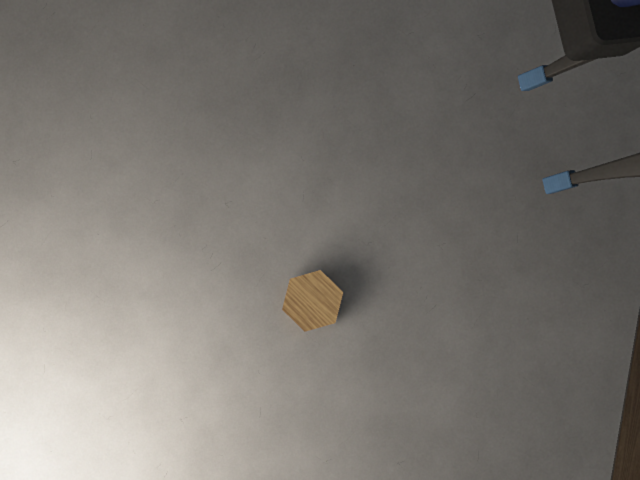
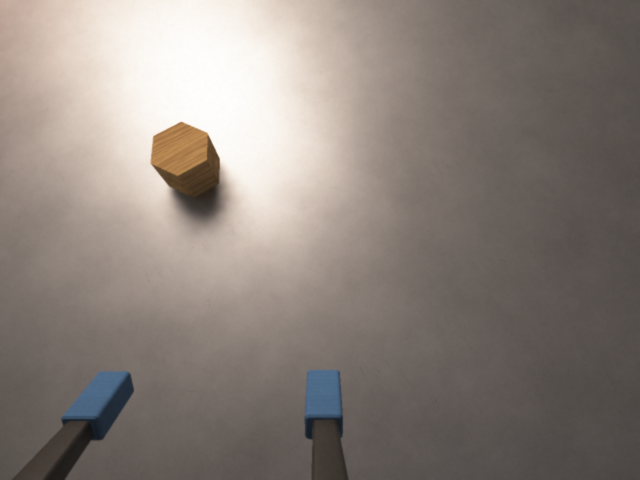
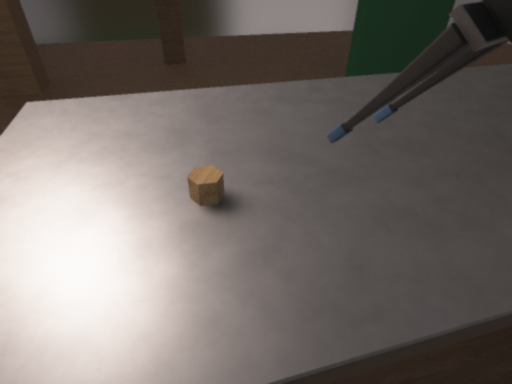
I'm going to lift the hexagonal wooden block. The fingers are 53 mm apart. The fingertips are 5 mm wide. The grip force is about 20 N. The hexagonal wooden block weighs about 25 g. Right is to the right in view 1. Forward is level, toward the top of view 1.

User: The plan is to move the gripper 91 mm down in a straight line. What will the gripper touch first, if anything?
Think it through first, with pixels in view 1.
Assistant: Path of the gripper's tip: (535, 134) to (504, 160)
Height above the table: 132 mm to 42 mm
Nothing is in the way.
Answer: Nothing
